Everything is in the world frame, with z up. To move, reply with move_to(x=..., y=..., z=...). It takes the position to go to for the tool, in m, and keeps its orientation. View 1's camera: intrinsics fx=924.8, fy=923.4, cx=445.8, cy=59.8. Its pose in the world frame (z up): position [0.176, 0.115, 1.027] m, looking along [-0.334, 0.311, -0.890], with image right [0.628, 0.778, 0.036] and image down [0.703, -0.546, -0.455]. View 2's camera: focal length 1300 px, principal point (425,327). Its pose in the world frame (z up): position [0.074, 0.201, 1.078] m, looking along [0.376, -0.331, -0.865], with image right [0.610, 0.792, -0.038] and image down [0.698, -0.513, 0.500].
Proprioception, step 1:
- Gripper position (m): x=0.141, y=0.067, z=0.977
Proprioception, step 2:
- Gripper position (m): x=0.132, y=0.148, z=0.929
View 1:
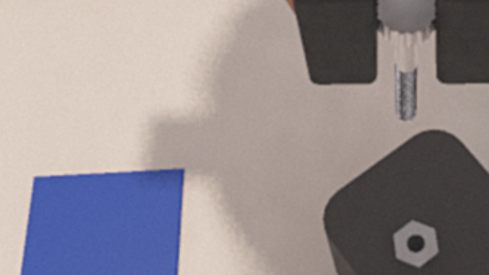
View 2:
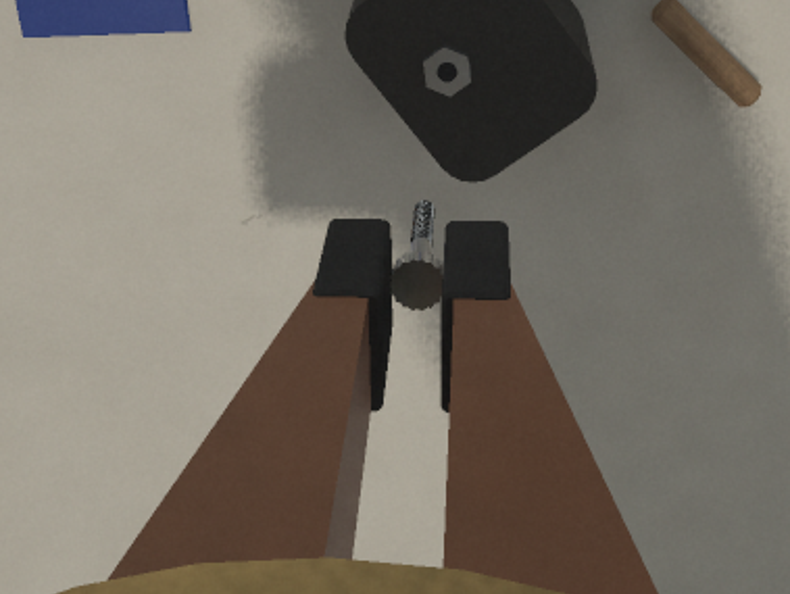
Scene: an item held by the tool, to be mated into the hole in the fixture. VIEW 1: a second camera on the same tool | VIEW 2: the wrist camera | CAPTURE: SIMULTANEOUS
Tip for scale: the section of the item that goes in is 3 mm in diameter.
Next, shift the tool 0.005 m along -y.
move_to(x=0.132, y=0.143, z=0.929)
